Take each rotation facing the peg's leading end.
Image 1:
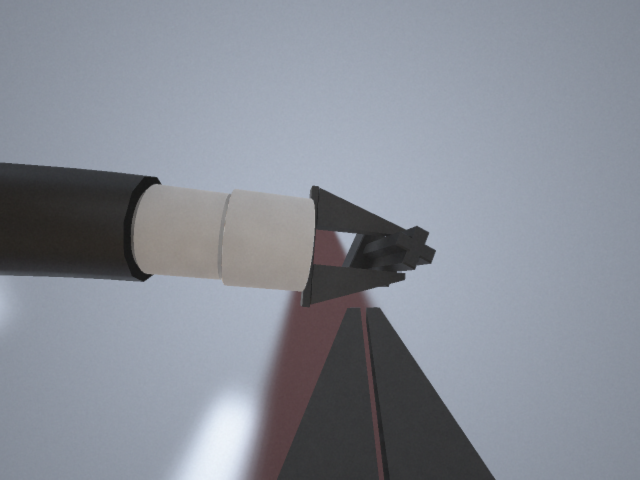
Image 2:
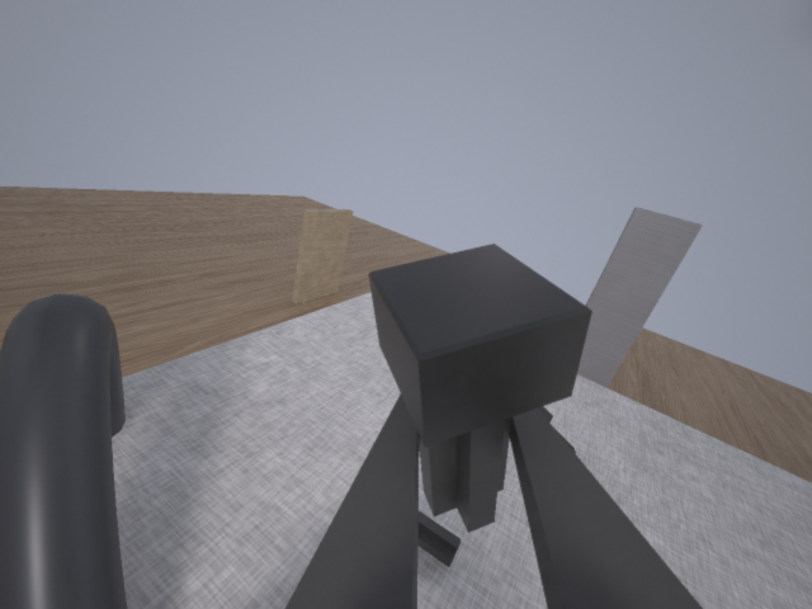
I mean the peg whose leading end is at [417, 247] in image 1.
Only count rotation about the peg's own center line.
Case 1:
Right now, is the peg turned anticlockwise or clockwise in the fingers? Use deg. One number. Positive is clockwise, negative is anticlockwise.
21

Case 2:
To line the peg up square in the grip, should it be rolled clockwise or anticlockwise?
Anticlockwise
